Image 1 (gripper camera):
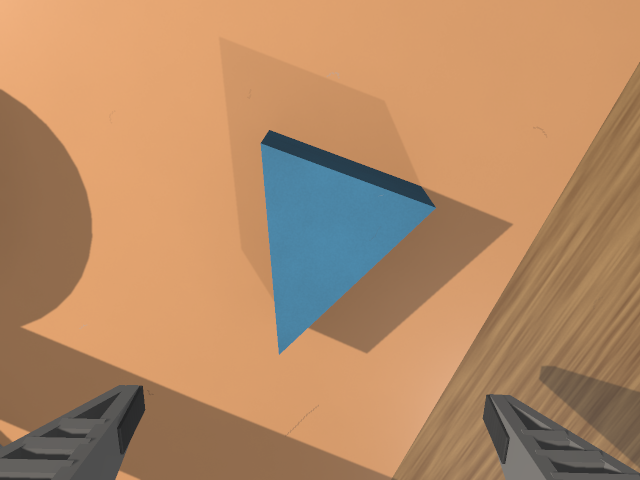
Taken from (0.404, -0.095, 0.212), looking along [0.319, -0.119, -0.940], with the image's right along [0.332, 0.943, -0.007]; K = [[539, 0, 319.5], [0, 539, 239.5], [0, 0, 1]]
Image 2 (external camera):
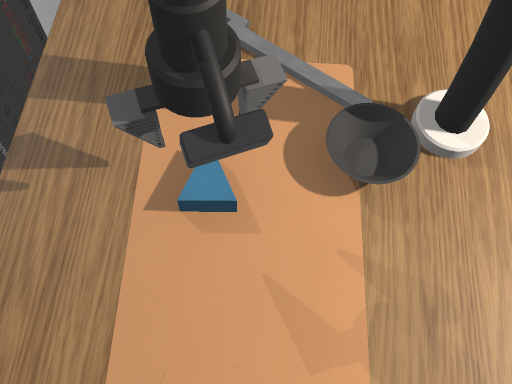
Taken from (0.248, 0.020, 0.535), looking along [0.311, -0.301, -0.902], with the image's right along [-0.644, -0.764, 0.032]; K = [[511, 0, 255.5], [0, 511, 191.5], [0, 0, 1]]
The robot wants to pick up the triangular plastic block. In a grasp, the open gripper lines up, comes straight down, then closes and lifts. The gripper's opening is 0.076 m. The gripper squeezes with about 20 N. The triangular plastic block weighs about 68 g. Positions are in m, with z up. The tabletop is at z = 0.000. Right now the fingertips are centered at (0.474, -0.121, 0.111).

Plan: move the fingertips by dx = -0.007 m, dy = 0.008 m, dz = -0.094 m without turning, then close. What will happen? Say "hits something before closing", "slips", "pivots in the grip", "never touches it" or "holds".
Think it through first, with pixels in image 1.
Open fingertips: (231, 225) and (430, 230)
Their height above the table: 0.017 m
Way in: clear.
The fingers overlap it by 0.013 m from their tips.
Width at the pads: 0.049 m
Once gripped, the pads press on it about 25° from head-on.
Weight: about 68 g
Center of mass: (324, 227), 0.005 m horizontally from the middle of where it's gripped
The pads can hold that.
Answer: holds

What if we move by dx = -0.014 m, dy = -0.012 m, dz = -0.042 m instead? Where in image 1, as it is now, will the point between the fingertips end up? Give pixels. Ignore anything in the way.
(261, 286)

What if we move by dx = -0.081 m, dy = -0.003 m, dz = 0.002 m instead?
(138, 43)

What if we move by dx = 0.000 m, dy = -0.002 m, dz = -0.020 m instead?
(308, 355)

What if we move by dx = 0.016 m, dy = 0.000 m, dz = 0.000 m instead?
(337, 456)

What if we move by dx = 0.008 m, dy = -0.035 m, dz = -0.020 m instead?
(205, 412)

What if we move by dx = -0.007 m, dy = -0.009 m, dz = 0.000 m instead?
(266, 388)

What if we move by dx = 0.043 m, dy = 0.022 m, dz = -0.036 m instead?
(431, 418)
